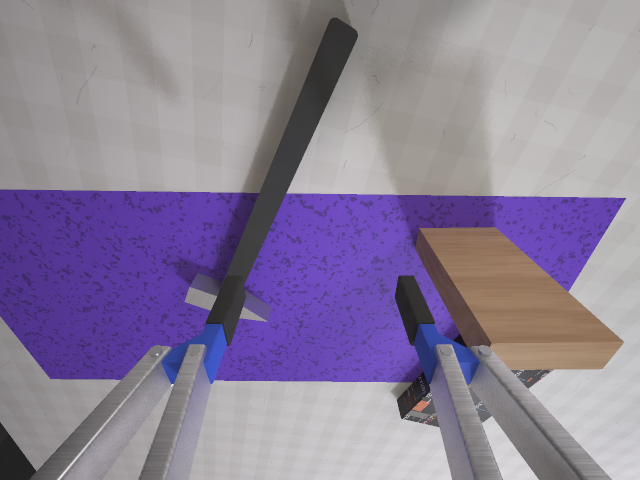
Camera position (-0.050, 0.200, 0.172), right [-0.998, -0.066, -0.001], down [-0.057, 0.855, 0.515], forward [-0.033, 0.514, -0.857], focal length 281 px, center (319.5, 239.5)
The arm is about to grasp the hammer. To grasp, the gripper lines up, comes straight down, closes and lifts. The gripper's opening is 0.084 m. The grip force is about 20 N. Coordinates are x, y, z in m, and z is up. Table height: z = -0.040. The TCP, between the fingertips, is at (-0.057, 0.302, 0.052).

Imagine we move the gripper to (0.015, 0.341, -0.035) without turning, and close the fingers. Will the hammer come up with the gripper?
Yes.

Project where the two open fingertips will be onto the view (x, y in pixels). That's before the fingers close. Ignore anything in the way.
(188, 251) and (283, 251)

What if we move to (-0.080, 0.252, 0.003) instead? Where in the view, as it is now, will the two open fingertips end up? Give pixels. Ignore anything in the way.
(293, 174) and (430, 174)

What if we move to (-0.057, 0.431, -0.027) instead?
(271, 332) and (352, 332)
